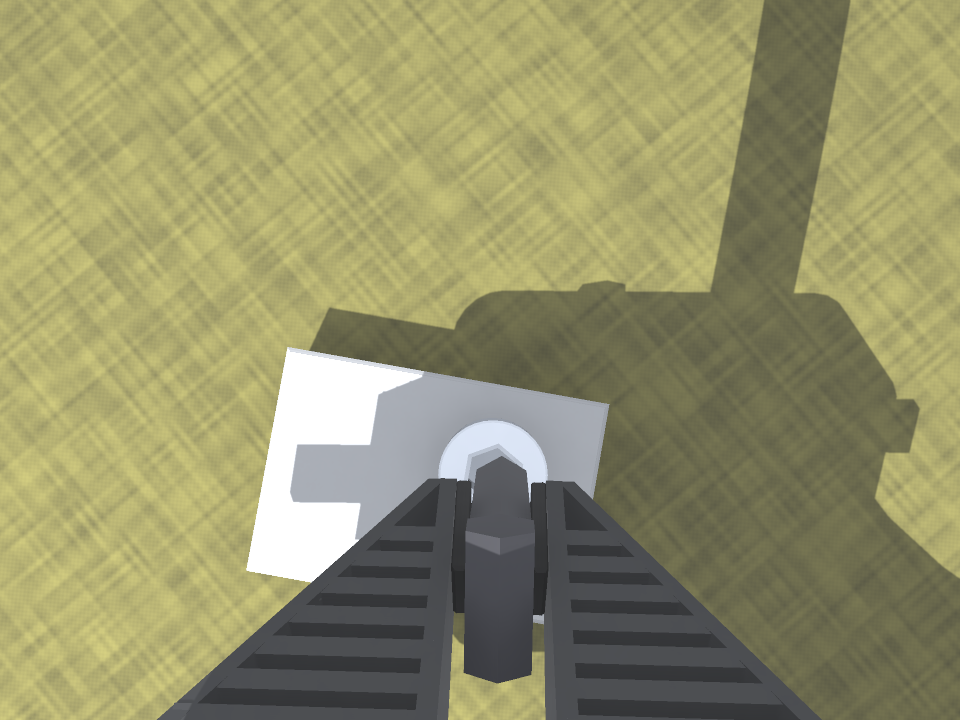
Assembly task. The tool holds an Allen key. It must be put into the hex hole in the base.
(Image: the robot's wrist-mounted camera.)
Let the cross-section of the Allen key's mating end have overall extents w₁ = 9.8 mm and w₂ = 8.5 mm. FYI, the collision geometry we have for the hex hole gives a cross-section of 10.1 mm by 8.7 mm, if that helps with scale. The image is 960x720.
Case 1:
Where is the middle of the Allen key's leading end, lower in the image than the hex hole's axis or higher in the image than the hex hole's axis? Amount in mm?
Lower, 0.3 mm
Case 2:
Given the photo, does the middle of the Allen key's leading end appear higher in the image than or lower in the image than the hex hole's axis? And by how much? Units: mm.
Lower, 0.3 mm
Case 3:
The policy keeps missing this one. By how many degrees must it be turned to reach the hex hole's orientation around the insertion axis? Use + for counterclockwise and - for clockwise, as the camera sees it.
-9°
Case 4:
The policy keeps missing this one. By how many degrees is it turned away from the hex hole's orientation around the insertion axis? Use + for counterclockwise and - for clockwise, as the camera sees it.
9°
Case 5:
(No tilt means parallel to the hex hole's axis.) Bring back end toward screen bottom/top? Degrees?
Toward screen top, 9°
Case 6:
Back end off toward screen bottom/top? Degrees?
Toward screen bottom, 9°
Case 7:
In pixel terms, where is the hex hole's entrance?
(493, 475)
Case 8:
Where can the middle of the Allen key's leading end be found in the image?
(501, 483)
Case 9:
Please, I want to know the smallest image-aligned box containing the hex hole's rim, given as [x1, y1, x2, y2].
[467, 449, 518, 501]
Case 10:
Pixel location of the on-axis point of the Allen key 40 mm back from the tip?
(499, 567)
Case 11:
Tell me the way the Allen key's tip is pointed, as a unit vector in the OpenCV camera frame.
[0.03, -0.12, 0.99]
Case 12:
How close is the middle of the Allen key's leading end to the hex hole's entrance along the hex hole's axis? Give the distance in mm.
Can't tell exactly from nearly end-on: probably 4 to 21 mm. A side view would help.
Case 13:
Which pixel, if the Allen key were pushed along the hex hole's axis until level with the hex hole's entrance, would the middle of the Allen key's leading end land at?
(500, 476)
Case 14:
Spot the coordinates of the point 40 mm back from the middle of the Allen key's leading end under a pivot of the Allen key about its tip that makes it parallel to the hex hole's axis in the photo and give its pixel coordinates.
(507, 519)
